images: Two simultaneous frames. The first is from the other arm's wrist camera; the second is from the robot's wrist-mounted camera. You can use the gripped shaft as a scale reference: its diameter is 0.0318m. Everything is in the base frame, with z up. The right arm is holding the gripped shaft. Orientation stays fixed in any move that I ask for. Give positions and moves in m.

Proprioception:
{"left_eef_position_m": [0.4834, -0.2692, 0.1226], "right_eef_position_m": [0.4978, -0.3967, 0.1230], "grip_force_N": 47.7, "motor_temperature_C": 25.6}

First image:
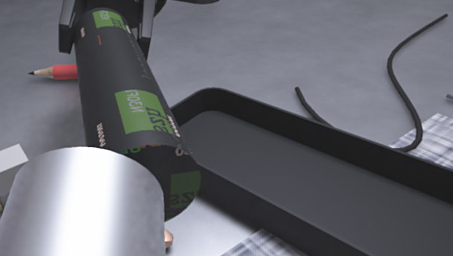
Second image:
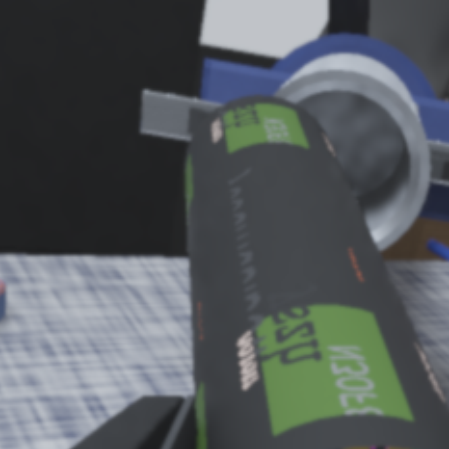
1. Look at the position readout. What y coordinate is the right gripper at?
-0.3967 m

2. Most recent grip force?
47.7 N

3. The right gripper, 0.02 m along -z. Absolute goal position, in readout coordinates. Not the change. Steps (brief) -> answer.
Now at [0.4978, -0.3967, 0.1230]
Move by [0.0000, 0.0000, -0.0200]
x: 0.4978 + 0.0000 = 0.4978
y: -0.3967 + 0.0000 = -0.3967
z: 0.1230 - 0.0200 = 0.1030
Answer: [0.4978, -0.3967, 0.1030]
